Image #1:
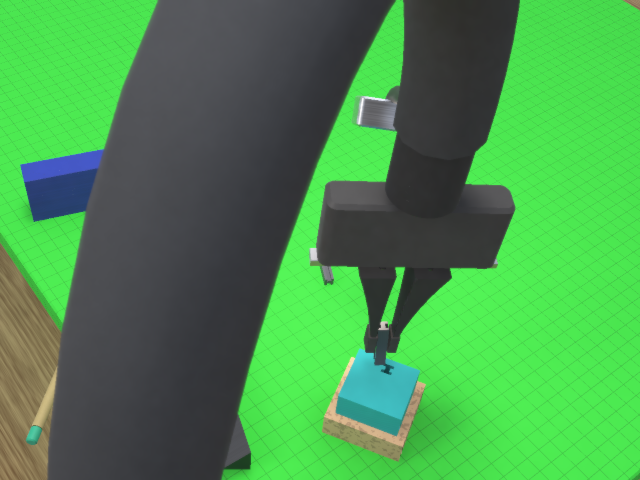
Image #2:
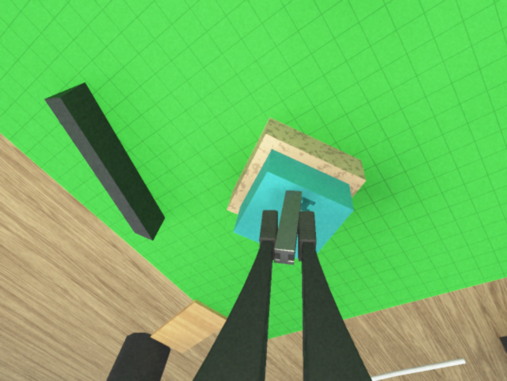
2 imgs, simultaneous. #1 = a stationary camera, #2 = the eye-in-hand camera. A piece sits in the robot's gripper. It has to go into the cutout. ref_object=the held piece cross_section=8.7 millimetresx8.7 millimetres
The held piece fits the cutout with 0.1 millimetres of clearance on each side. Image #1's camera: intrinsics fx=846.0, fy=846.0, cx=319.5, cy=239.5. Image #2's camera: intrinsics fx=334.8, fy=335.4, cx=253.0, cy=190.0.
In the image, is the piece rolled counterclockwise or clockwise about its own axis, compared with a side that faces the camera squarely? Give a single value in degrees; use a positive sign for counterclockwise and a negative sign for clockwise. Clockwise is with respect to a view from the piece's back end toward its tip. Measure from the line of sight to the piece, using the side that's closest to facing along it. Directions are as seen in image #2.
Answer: +6
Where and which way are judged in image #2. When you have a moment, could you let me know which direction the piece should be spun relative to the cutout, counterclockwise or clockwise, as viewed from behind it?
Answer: Clockwise
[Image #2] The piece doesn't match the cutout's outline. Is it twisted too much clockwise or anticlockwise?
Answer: anticlockwise
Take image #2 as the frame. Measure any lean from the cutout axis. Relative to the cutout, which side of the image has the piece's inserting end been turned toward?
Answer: Right
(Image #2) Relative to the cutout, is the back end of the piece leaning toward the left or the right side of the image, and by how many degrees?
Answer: Toward the left side, 3 degrees
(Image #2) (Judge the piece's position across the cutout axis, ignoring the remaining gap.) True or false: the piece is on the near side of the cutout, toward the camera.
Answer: True
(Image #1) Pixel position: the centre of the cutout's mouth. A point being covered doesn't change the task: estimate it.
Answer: [387, 369]
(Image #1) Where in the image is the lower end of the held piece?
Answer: [379, 361]
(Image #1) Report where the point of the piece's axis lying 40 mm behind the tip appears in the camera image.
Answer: [382, 330]
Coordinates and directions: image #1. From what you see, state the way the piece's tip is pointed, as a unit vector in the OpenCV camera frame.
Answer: [-0.02, 0.70, 0.71]
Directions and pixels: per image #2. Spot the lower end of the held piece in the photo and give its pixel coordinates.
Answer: [293, 196]
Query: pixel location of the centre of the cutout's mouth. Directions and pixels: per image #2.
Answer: [304, 204]
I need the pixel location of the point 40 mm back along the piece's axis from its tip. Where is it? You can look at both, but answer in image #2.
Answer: [285, 248]
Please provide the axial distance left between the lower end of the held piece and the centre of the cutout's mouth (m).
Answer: 0.0020 m
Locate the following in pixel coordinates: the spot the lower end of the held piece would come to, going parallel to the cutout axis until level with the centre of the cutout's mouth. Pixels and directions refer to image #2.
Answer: [293, 194]
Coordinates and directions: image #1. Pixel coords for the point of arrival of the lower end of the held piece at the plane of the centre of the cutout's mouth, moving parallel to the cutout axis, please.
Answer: [378, 362]
